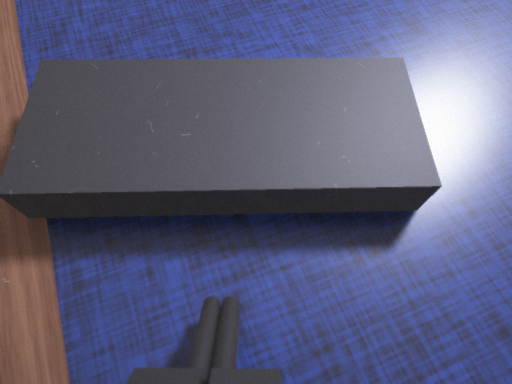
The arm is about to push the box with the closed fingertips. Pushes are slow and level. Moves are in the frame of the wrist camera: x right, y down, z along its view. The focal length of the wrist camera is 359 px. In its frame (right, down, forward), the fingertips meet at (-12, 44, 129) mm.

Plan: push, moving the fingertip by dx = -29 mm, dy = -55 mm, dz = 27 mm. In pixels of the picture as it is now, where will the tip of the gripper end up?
(160, 168)

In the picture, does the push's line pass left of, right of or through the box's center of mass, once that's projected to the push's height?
Left of it

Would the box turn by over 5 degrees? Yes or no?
Yes

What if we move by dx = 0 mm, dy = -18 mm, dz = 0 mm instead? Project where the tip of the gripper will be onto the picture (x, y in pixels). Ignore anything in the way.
(220, 263)
